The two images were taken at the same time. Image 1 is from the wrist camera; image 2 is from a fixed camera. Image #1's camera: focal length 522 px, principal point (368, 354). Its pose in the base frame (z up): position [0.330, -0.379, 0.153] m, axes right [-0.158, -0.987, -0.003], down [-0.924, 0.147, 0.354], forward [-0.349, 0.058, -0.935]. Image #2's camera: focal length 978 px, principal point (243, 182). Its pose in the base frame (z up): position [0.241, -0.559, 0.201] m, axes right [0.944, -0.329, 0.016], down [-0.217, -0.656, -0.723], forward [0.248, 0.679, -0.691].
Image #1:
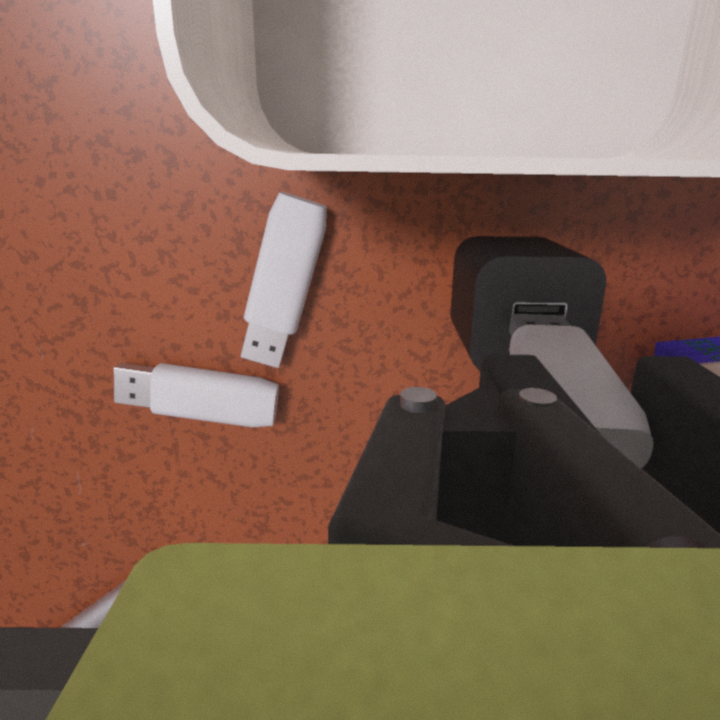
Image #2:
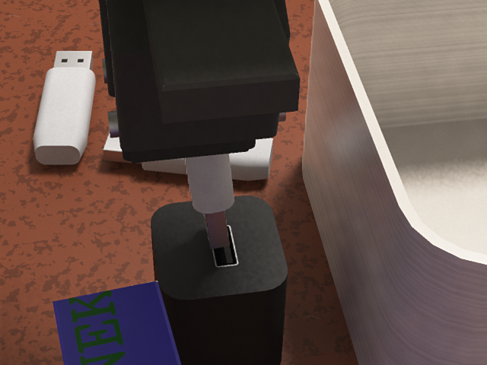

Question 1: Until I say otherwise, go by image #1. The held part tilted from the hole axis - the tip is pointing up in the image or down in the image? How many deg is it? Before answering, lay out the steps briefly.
Tip at (536, 323)
30 mm back along its center line: (570, 385)
If it were straight, that would be at (585, 372)
The difference has a component of 13.4 px down in the image
At about 5.15 px/mm, that's 13.4 / 5.15 = 2.6 mm
Its tail end leans asin(2.6 / 30) = 5° that way, so its tip points up in the image
=> up, 5 deg
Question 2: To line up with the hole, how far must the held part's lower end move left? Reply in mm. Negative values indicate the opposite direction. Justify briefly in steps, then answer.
Tip at (536, 323), hole at (539, 313)
Gap along the axis ≈ 3.6 mm
Pushed straight in, it lands at (531, 318)
Its miss has a component of 6.9 px left
Scale that way ≈ 4.19 px/mm
Offset = 6.9 / 4.19 = 1.6 mm
=> -1.6
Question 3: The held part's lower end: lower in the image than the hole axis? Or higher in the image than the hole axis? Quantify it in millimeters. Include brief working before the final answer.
Tip at (536, 323), hole at (539, 313)
Gap along the axis ≈ 3.6 mm
Pushed straight in, it lands at (531, 318)
Its miss has a component of 5.1 px down in the image
Scale that way ≈ 4.05 px/mm
Offset = 5.1 / 4.05 = 1.3 mm
=> lower, 1.3 mm
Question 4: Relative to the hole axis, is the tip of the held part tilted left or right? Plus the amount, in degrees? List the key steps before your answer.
Tip at (536, 323)
30 mm back along its center line: (570, 385)
If it were straight, that would be at (585, 372)
The difference has a component of 13.4 px left
At about 5.55 px/mm, that's 13.4 / 5.55 = 2.4 mm
Its tail end leans asin(2.4 / 30) = 5° that way, so its tip points right
=> right, 5 deg
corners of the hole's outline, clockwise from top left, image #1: (514, 303), (566, 304), (563, 323), (512, 322)
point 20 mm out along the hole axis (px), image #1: (568, 341)
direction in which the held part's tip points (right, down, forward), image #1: [0.08, -0.43, 0.90]
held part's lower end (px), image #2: (216, 230)
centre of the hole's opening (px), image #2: (223, 245)
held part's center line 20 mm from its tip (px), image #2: (207, 163)
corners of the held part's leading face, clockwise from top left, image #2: (203, 215), (222, 212), (230, 246), (210, 250)
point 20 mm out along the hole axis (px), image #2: (223, 183)
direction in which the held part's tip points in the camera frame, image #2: [0.08, 0.76, 0.64]
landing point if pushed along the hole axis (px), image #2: (216, 241)
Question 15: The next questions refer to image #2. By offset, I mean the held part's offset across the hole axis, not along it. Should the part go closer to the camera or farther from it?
Closer
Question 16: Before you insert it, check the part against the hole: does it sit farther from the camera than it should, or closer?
Farther
